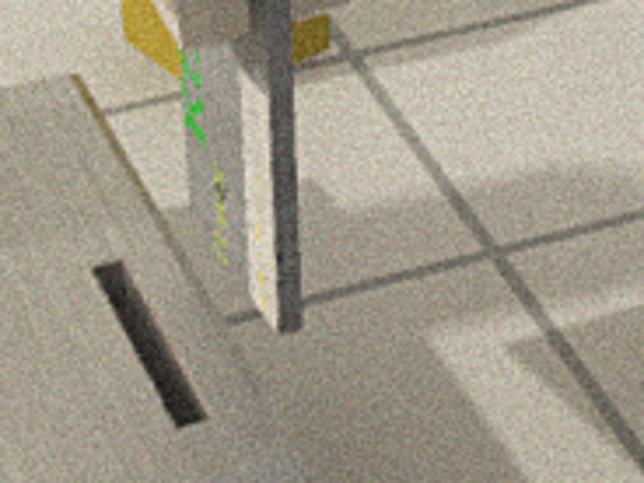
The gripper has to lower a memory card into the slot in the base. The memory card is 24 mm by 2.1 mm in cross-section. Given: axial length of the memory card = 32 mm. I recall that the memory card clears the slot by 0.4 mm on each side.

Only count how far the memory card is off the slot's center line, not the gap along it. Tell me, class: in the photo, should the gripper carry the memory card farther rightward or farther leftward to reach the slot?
It should carry it farther leftward.
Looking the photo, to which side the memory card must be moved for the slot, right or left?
Left
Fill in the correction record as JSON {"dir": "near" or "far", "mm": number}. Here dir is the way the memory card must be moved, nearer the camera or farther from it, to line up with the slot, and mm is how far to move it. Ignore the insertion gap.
{"dir": "near", "mm": 3}
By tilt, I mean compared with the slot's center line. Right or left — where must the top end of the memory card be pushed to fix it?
It must be pushed to the left.
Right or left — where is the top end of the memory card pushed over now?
It is pushed over to the right.
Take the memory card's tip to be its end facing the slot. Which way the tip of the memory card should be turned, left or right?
It should be turned to the right.
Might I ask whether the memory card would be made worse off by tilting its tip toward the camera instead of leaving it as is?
Yes
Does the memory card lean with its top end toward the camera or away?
away
